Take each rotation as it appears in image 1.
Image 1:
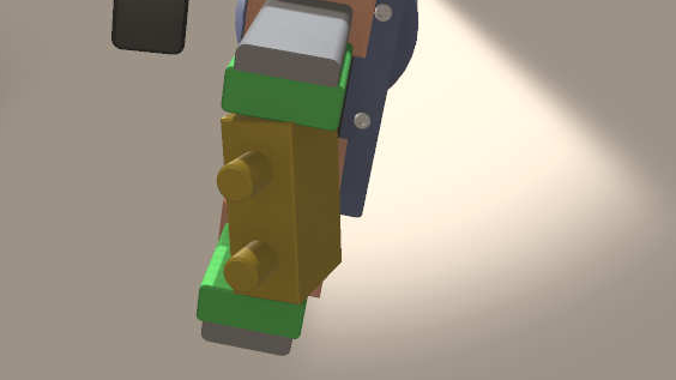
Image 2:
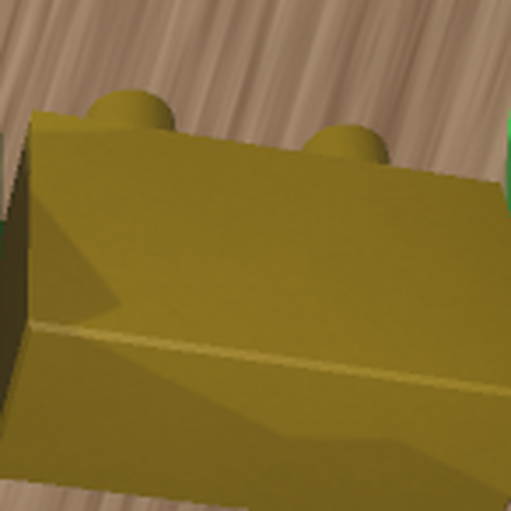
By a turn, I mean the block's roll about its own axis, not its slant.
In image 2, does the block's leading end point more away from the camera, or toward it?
away
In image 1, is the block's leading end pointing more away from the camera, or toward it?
toward
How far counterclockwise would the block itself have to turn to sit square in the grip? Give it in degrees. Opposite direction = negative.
-13.2
